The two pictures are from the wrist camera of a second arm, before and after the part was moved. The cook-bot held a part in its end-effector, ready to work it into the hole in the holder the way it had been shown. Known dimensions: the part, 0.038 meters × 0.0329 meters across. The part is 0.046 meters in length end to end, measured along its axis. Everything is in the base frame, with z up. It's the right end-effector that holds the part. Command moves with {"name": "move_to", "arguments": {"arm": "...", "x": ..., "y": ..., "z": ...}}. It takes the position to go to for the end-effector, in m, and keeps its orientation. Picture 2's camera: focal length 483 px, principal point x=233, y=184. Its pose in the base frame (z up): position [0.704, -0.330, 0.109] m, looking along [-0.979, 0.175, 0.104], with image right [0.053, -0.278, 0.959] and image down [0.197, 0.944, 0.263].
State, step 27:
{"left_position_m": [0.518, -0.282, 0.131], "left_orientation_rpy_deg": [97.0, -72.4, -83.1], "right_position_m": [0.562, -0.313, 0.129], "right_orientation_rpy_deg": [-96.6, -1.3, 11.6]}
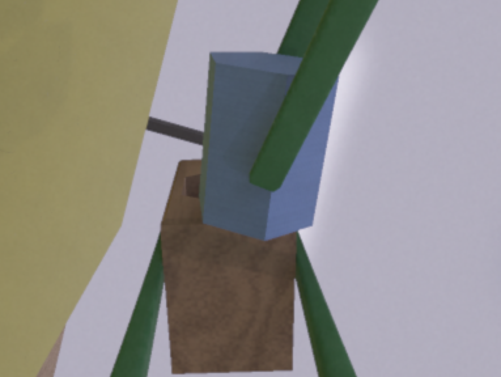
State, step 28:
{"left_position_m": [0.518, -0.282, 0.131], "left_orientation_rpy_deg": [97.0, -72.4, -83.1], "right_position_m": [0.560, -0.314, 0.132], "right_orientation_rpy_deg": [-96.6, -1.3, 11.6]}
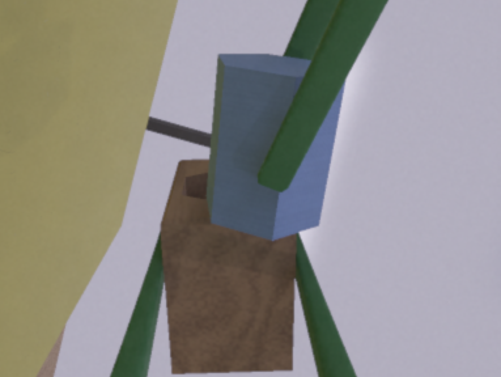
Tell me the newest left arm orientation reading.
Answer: [97.0, -72.4, -83.1]
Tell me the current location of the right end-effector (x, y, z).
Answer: [0.560, -0.314, 0.132]
